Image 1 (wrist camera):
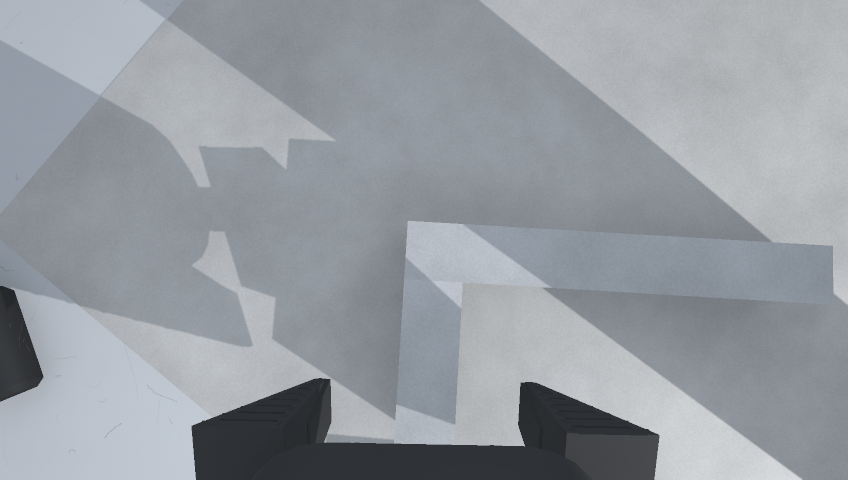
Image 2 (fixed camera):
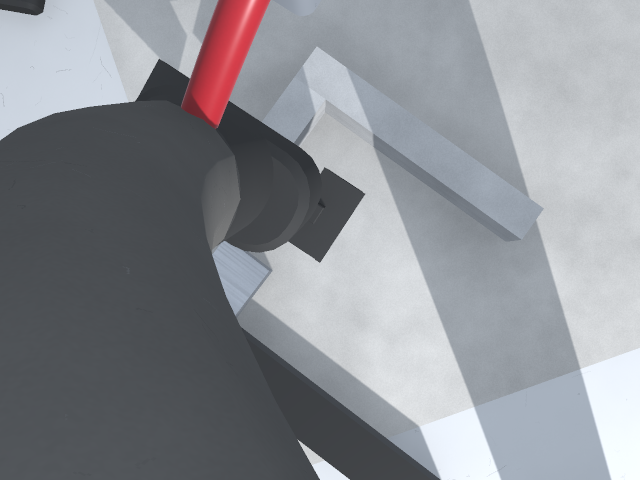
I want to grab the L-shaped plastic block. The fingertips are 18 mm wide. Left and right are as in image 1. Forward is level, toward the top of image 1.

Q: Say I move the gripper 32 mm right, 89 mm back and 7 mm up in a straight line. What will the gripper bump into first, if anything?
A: Nothing
